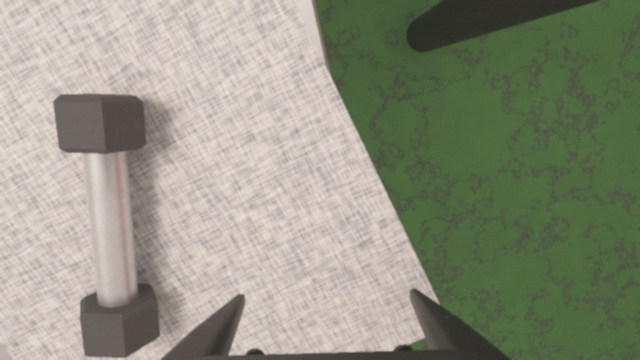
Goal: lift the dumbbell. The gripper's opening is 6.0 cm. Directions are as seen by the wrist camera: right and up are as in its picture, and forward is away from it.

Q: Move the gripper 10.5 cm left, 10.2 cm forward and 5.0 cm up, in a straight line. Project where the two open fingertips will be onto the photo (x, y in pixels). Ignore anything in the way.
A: (106, 169) and (202, 166)

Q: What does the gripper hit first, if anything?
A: The dumbbell
